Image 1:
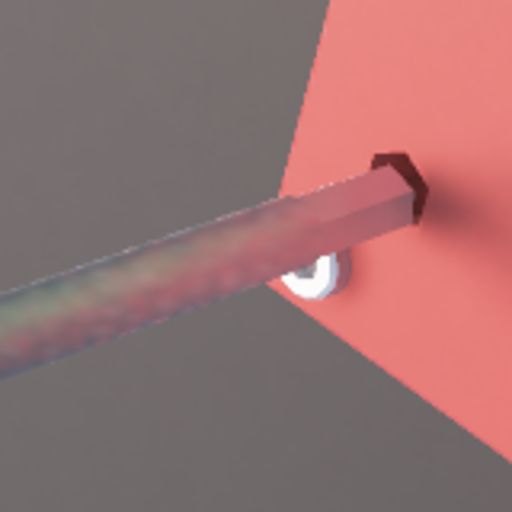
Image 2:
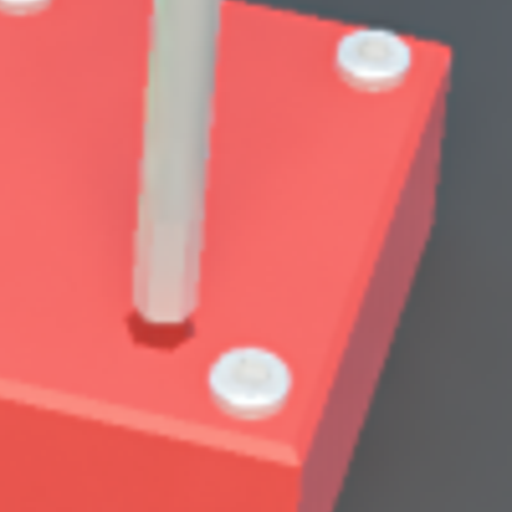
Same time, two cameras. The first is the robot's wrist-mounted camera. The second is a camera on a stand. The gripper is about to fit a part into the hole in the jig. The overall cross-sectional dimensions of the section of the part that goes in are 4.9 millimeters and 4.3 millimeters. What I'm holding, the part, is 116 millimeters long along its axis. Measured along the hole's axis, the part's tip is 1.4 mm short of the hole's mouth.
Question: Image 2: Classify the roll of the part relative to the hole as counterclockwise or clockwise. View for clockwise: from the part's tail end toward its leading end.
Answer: counterclockwise
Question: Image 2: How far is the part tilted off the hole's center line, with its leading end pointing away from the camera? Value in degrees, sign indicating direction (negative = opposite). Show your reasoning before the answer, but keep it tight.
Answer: If it were straight, the part would be seen about 46° from end-on
It's seen about 50° from end-on
Its tail end leans 50 - 46 = 4° away from the camera, so its leading end points towards the camera
Answer: -4
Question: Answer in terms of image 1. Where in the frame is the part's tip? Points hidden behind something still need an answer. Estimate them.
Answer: [389, 197]
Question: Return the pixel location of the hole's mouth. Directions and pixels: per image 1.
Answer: [396, 188]
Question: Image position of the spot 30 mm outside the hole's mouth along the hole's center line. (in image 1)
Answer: [70, 280]
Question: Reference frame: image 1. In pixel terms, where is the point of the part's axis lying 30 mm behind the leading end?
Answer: [84, 307]
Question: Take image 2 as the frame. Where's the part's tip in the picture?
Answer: [163, 306]
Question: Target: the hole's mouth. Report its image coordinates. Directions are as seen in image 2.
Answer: [160, 326]
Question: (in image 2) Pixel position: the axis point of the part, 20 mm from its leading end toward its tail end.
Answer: [180, 96]
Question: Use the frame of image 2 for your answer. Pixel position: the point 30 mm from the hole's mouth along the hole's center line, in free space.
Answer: [178, 24]
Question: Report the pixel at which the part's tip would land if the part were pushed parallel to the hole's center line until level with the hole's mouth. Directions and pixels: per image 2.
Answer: [163, 320]
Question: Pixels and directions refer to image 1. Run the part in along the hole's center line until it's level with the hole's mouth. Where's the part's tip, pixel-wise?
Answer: [403, 193]
